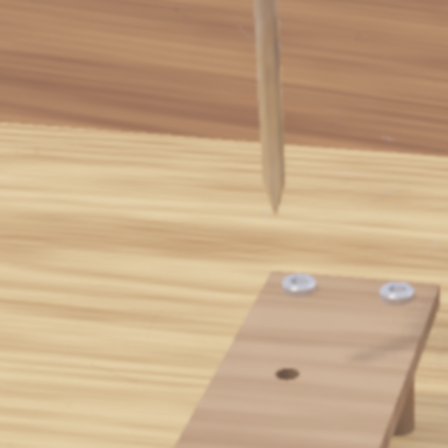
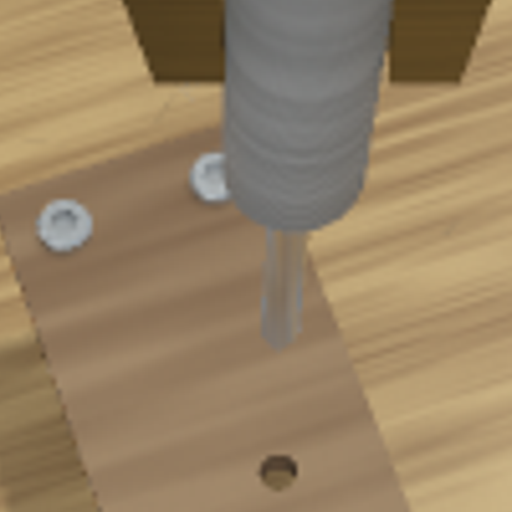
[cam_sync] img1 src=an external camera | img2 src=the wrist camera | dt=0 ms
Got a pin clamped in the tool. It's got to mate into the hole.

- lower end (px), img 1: (275, 214)
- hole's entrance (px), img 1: (287, 374)
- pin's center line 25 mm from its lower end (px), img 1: (267, 25)
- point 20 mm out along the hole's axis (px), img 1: (281, 242)
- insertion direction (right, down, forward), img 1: [-0.04, 0.87, 0.49]
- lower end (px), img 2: (277, 349)
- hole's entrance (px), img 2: (278, 472)
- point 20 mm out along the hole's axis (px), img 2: (275, 381)
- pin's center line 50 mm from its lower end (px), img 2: (304, 52)
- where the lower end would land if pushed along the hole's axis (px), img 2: (280, 463)
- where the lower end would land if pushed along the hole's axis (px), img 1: (283, 376)
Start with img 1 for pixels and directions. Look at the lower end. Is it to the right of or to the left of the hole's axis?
left
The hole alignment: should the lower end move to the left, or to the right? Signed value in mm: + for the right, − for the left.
0.6
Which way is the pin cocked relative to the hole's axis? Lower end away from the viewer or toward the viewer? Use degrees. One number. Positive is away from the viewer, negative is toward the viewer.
-4
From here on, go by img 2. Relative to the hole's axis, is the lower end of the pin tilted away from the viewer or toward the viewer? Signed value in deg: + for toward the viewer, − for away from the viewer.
-4
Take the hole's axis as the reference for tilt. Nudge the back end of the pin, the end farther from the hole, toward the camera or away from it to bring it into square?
Away from it
